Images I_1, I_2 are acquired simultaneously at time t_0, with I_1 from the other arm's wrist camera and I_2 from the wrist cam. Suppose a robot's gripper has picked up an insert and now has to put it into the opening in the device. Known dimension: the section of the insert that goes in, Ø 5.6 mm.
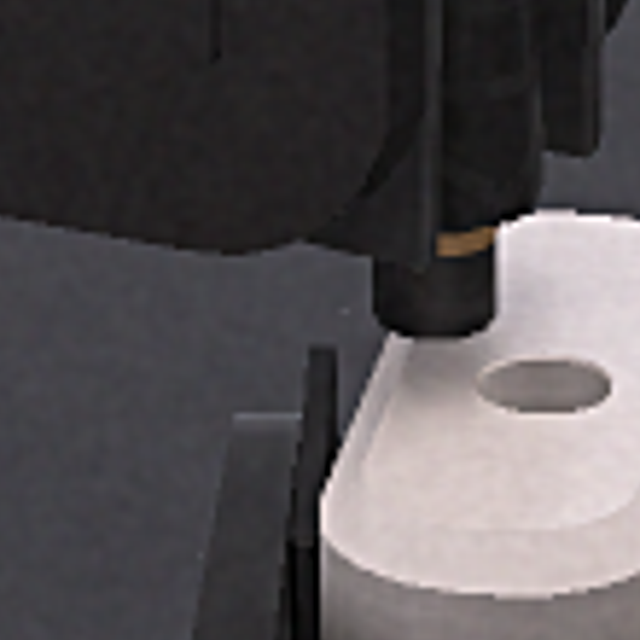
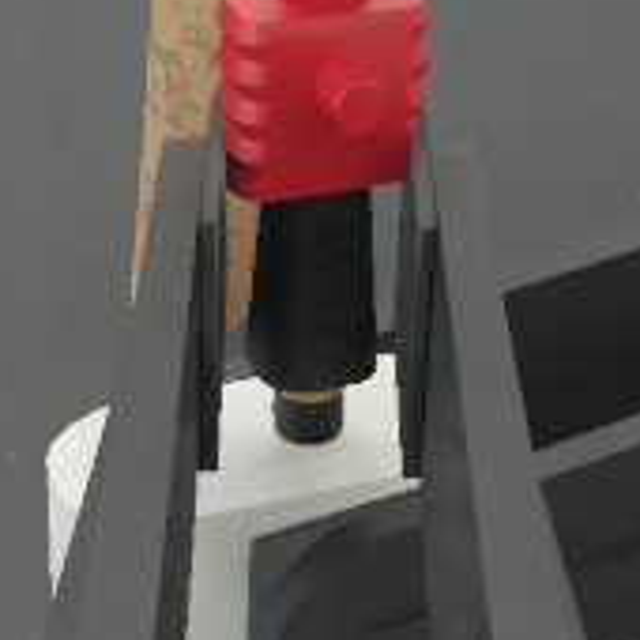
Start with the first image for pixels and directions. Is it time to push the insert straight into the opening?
No. Move the insert 5.0 mm right and 2.7 mm towards the camera. Then guide it straight in.
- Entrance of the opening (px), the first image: [545, 383]
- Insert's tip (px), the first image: [434, 316]
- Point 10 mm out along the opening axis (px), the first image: [547, 175]
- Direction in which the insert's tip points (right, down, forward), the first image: [-0.02, 0.86, 0.50]
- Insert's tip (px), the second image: [308, 426]
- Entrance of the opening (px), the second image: [306, 407]
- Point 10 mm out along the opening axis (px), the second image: [310, 303]
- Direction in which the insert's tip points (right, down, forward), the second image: [-0.03, 0.86, 0.51]
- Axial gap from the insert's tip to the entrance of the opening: 2.1 mm
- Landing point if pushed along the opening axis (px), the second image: [307, 447]
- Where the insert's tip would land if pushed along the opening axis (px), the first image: [434, 357]
